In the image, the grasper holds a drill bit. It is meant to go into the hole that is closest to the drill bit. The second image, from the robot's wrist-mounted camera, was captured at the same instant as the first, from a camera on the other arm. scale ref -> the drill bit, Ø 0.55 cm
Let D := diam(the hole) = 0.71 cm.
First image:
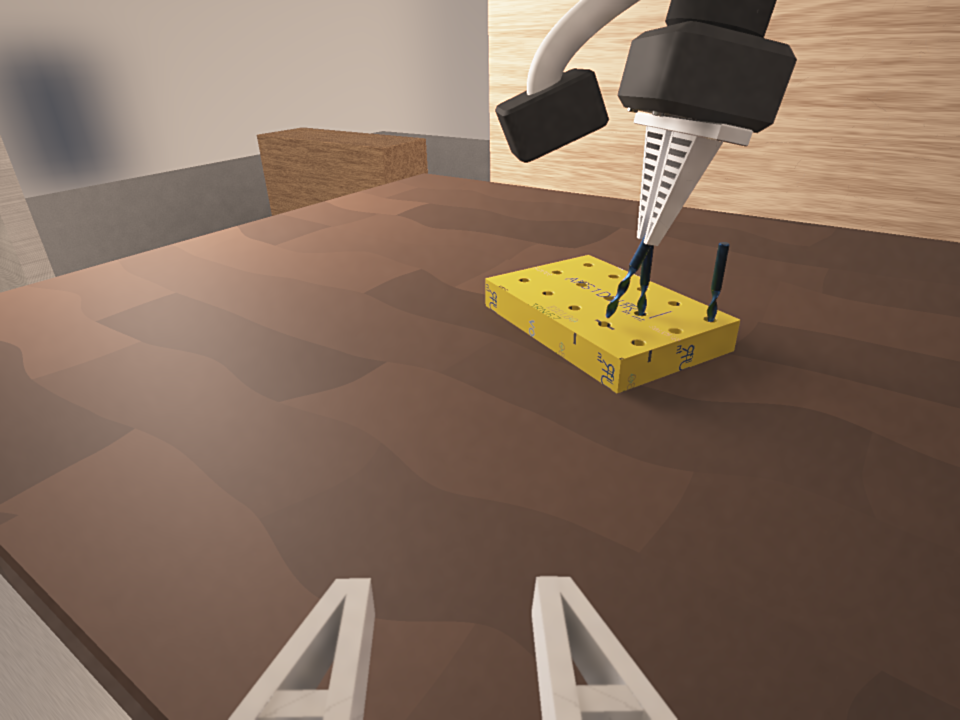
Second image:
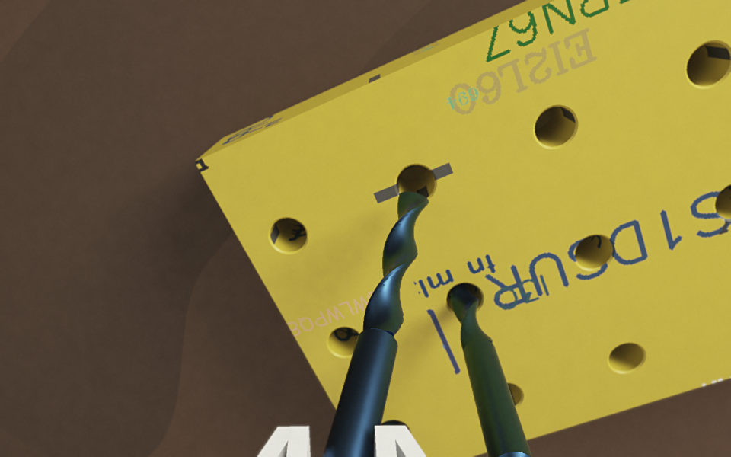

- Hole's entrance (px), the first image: (604, 324)
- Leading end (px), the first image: (607, 315)
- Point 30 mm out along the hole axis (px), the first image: (609, 271)
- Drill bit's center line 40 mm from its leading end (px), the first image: (641, 252)
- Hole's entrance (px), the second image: (415, 184)
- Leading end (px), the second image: (414, 198)
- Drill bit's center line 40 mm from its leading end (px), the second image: (364, 395)
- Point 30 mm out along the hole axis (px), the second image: (429, 253)
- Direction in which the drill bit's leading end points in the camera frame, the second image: [0.22, -0.63, 0.75]
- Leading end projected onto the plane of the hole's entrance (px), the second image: (412, 189)
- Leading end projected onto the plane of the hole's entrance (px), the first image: (606, 324)
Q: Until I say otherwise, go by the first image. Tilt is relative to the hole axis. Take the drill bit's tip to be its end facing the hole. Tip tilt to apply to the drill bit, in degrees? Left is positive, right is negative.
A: -20.2°
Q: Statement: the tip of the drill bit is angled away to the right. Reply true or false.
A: false
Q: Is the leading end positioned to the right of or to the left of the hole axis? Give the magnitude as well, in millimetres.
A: Right, 1.1 mm
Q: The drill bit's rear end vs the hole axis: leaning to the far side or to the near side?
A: Near side
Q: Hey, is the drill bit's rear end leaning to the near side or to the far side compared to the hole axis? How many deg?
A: Near side, 5.3 degrees
